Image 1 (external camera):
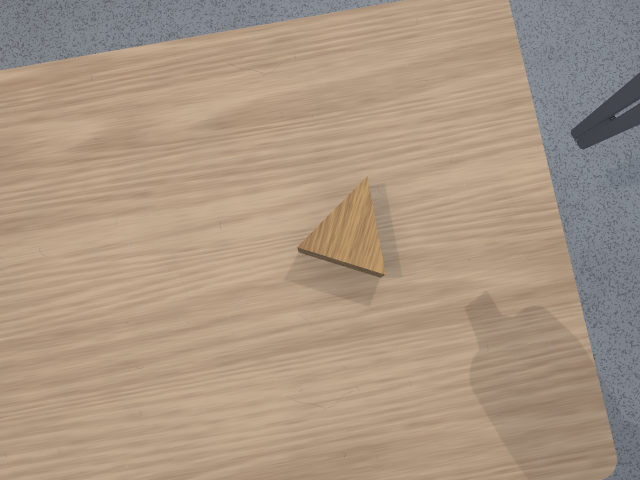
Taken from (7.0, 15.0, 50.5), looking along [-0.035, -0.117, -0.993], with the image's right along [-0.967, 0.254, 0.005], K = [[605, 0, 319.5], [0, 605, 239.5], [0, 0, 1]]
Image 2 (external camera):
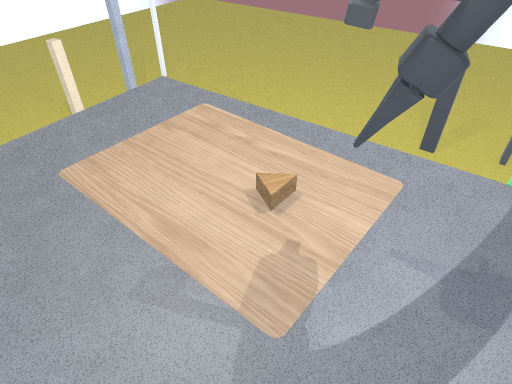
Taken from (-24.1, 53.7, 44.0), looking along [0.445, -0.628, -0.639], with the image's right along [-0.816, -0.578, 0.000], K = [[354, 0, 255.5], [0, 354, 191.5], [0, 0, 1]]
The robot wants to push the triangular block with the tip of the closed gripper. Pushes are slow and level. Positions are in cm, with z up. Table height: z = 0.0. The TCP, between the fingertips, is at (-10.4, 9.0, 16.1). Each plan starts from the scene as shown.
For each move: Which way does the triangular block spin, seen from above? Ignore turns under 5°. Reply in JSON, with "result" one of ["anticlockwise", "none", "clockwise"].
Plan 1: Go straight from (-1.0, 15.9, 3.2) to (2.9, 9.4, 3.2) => {"result": "clockwise"}
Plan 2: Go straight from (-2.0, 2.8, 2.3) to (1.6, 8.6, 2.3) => {"result": "anticlockwise"}
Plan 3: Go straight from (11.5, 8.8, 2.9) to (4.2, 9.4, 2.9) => {"result": "anticlockwise"}
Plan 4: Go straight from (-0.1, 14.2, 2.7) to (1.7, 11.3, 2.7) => {"result": "clockwise"}
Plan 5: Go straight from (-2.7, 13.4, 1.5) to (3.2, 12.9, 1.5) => {"result": "clockwise"}
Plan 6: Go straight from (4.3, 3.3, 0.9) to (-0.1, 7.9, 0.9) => {"result": "clockwise"}
